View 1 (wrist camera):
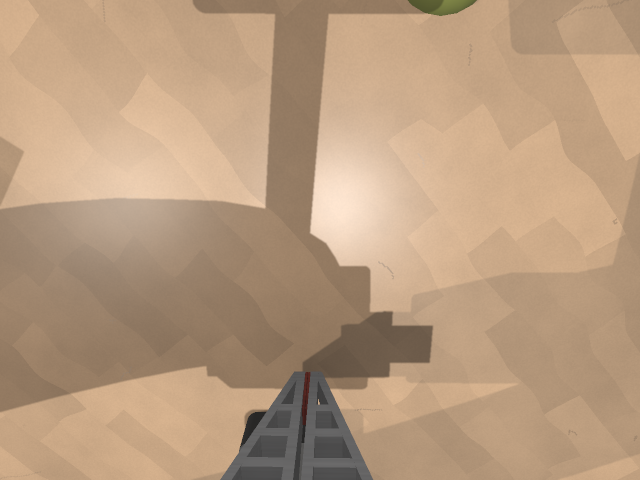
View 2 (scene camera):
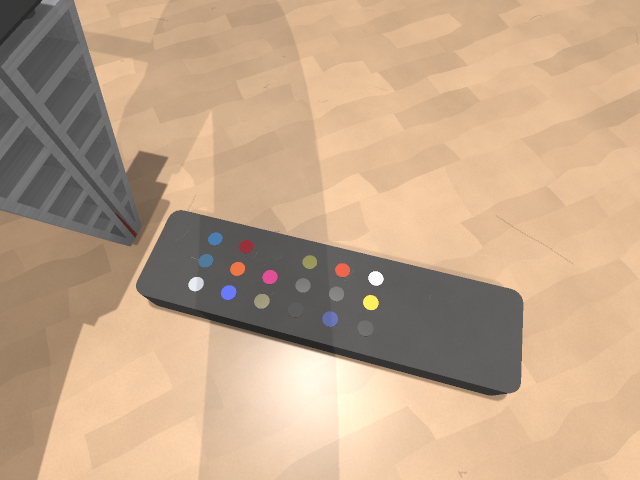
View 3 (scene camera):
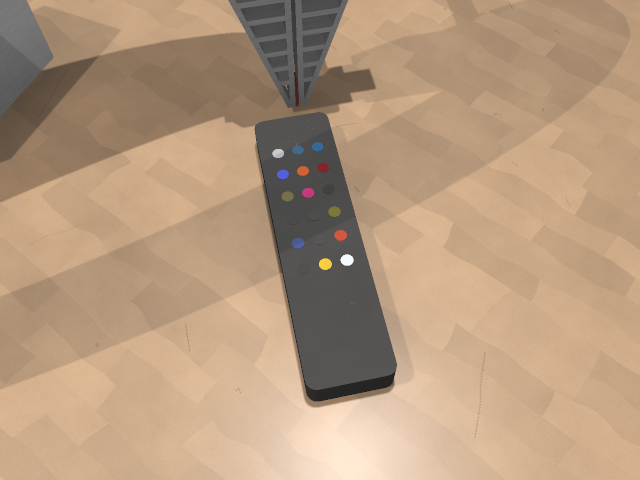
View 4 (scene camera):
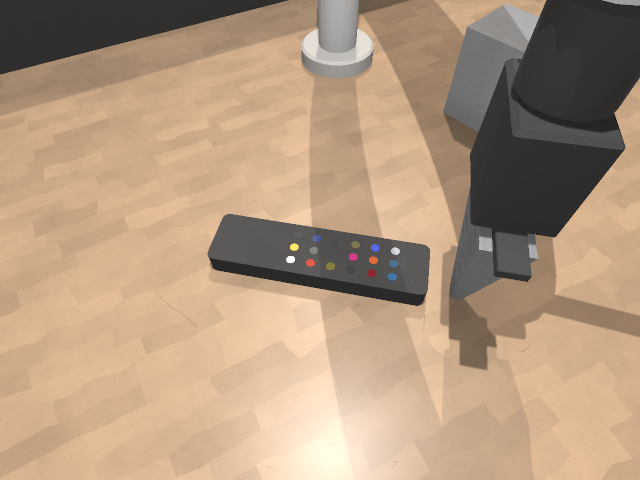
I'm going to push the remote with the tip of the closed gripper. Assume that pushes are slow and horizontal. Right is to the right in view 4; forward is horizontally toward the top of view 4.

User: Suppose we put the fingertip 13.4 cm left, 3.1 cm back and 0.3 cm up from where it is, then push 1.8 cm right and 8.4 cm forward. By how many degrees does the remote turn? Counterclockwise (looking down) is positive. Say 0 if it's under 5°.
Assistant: -30
